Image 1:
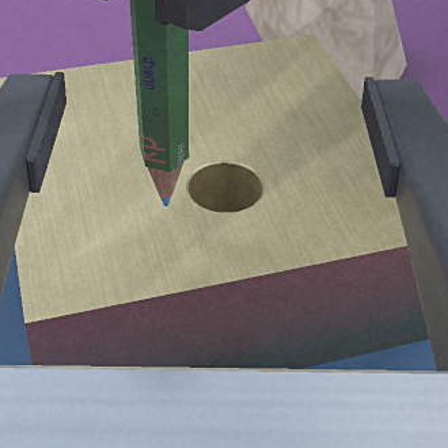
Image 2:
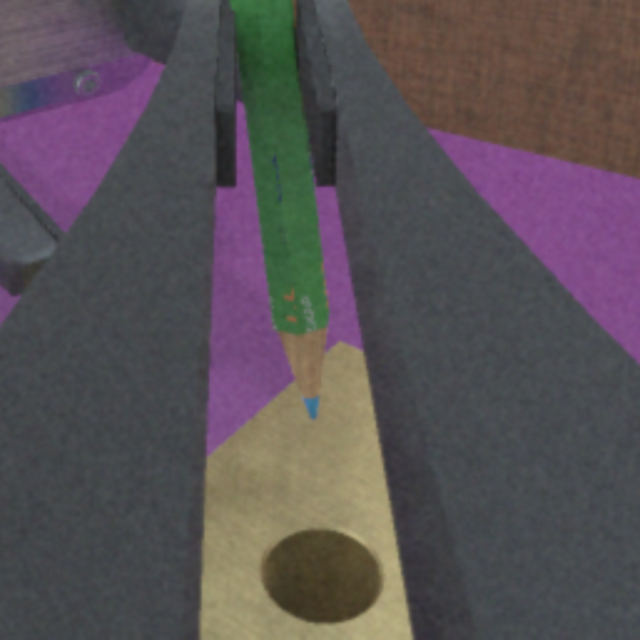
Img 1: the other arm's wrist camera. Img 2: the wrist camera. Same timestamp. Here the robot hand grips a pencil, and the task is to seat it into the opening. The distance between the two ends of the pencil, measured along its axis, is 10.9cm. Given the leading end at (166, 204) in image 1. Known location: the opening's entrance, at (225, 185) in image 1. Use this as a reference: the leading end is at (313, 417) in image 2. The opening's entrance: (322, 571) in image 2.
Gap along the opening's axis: 7.9 mm
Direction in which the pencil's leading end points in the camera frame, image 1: [-0.02, 0.67, 0.74]
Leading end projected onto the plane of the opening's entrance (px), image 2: (312, 466)
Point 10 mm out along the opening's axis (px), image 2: (323, 503)

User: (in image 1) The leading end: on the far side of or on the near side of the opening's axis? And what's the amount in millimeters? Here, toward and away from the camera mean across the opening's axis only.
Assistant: 13.6 mm to the near side

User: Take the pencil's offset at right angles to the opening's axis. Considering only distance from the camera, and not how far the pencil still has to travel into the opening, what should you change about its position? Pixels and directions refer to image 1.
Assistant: Move it farther from the camera
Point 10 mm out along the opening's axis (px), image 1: (226, 143)
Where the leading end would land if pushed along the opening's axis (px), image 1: (167, 238)
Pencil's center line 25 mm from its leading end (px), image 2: (291, 237)

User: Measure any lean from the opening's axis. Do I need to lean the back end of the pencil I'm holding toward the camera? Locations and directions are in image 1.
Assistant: No.
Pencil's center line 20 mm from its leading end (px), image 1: (163, 125)

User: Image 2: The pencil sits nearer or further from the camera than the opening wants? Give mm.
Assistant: Further, 17.0 mm.

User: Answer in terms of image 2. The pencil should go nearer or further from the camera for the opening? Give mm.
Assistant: Nearer, 17.0 mm.
